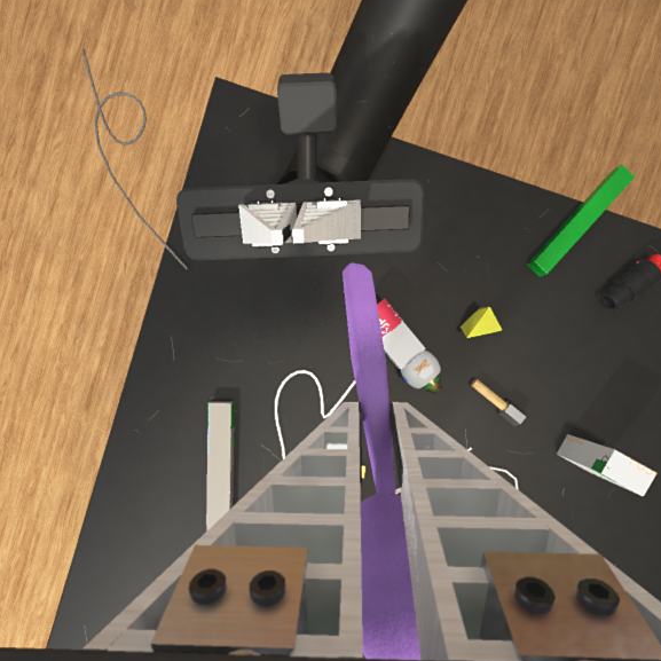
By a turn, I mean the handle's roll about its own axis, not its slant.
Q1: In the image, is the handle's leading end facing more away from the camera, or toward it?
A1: away
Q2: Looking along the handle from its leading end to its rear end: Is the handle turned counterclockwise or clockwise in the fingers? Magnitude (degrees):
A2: counterclockwise, 16°
